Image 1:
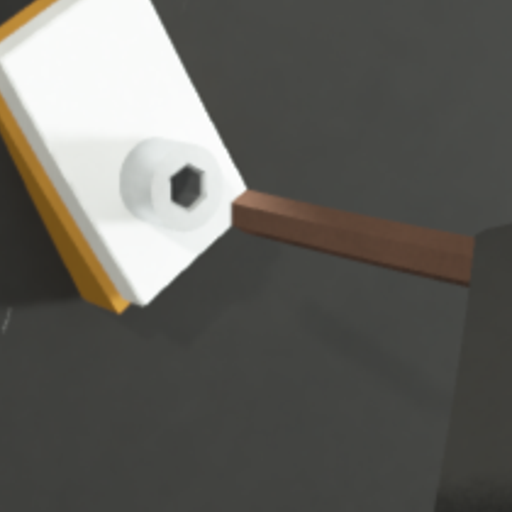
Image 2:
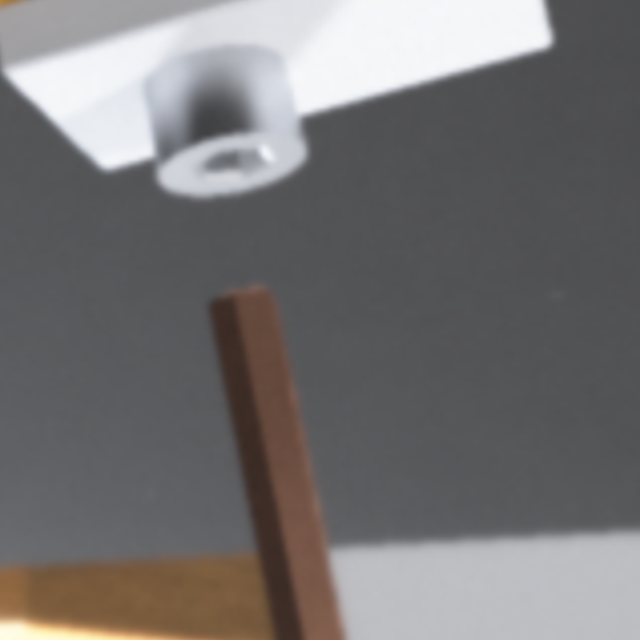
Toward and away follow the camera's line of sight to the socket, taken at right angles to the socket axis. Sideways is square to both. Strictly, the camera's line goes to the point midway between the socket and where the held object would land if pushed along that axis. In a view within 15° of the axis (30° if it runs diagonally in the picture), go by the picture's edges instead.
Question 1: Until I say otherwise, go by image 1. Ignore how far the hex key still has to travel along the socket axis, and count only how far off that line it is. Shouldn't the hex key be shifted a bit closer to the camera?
Yes

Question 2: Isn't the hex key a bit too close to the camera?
No

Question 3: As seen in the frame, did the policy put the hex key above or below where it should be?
Below
